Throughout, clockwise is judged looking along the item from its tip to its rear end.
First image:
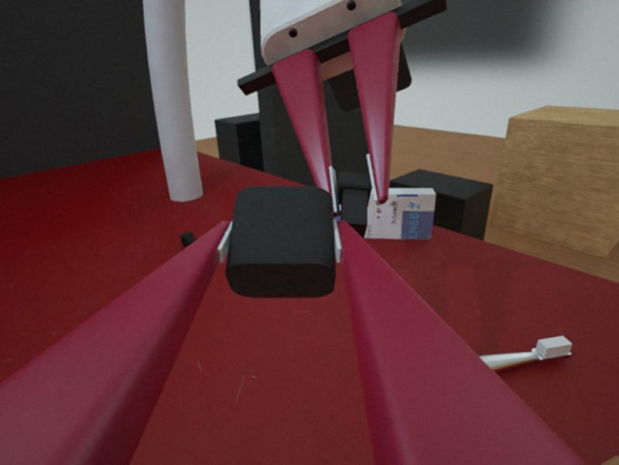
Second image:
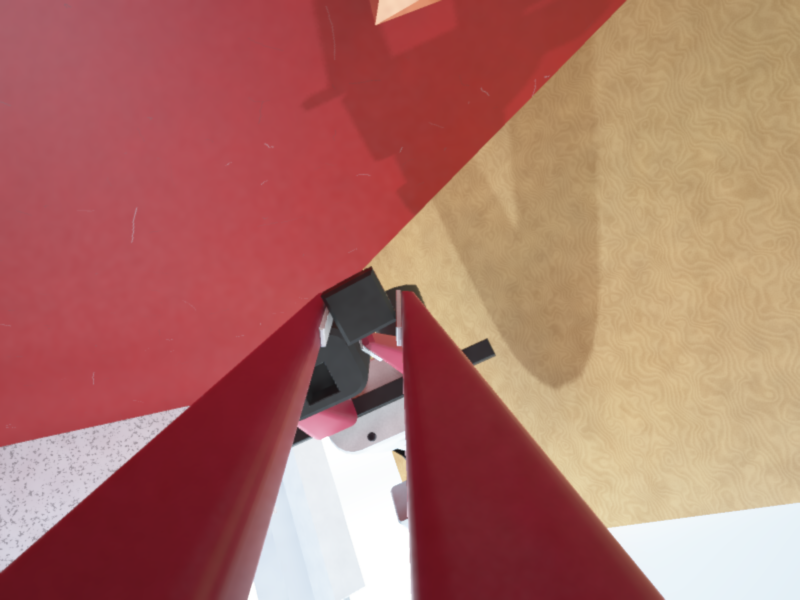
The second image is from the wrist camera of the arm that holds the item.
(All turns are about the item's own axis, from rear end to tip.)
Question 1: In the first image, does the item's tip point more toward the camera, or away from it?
toward

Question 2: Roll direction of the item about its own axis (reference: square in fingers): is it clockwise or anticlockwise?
clockwise

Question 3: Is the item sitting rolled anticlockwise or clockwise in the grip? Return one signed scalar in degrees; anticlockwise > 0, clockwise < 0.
-26.7

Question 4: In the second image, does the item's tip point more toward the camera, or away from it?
away
